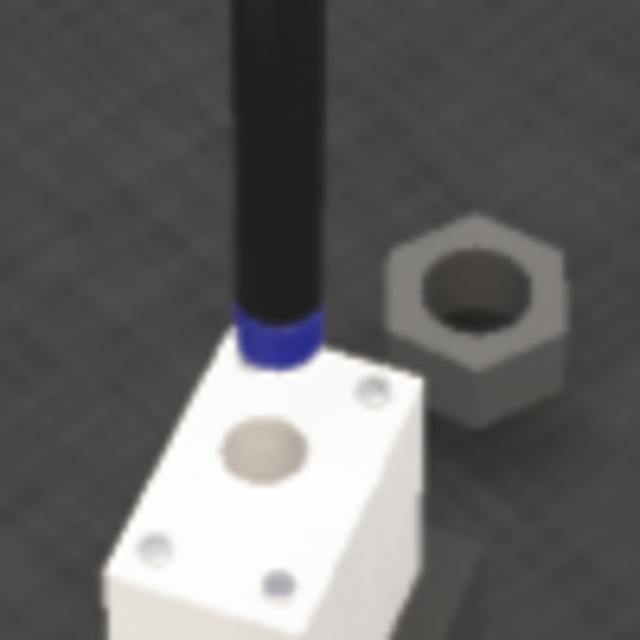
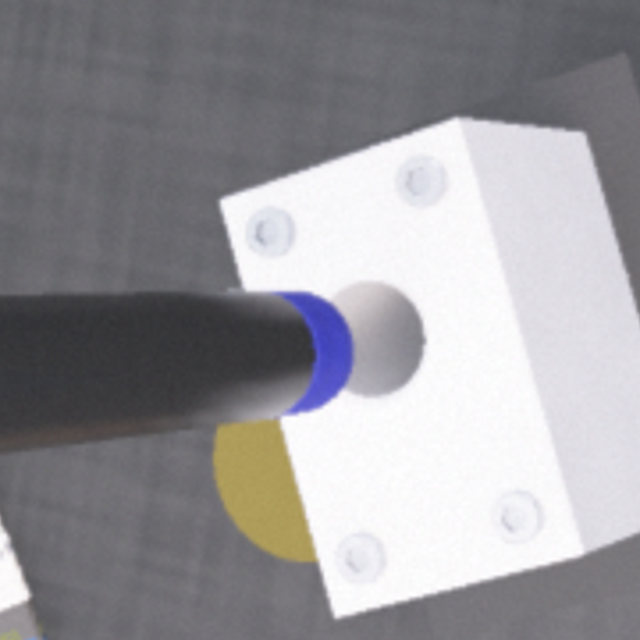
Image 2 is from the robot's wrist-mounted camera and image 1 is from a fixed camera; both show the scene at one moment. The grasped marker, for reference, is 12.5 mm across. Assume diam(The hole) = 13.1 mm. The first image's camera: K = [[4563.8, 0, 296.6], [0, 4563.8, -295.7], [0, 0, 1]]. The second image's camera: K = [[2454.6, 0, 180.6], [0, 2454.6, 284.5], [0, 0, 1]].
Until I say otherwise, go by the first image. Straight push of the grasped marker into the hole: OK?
Not yet. Move the grasped marker 2.6 mm left and 2.2 mm away from the camera. Then push it straight in.
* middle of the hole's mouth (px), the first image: x=264, y=446
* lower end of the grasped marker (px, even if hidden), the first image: x=279, y=343
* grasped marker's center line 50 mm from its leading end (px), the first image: x=278, y=99
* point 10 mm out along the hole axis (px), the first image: x=262, y=402
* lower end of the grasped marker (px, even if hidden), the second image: x=300, y=351
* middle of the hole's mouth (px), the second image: x=367, y=339
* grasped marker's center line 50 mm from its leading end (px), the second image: x=55, y=370
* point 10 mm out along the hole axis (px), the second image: x=331, y=343
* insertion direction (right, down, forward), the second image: [0.45, -0.02, 0.89]
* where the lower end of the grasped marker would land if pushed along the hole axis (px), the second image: x=396, y=340
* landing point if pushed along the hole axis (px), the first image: x=282, y=458
